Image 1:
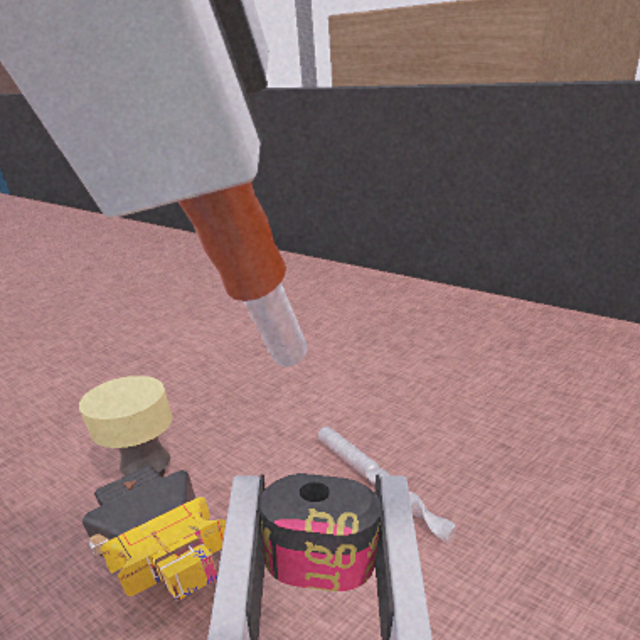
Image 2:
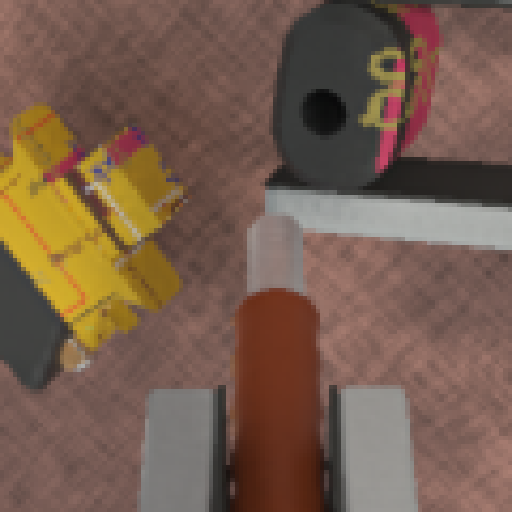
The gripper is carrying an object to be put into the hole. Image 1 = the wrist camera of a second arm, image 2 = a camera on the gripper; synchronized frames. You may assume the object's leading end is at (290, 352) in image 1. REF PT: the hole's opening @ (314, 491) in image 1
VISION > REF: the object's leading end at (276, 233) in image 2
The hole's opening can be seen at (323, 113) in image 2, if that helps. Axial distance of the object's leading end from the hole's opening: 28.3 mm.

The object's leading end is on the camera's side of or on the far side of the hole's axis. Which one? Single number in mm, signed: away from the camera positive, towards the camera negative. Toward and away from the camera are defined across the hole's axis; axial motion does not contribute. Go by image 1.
-5.2

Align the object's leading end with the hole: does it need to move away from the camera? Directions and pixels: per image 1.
Yes

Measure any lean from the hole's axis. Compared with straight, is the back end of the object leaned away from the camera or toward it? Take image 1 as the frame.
Toward the camera

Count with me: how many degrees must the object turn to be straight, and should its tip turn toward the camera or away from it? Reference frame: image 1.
20 degrees, toward the camera.

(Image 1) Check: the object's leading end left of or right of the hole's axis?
Left

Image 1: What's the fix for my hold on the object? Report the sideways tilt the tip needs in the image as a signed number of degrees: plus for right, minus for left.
-16°

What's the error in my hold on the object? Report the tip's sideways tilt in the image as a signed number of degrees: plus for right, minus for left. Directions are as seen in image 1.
16°
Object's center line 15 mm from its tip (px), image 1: (246, 259)
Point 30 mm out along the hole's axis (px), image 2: (213, 199)
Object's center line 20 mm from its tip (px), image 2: (277, 380)
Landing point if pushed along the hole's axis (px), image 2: (370, 146)
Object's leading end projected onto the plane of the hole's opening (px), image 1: (295, 513)
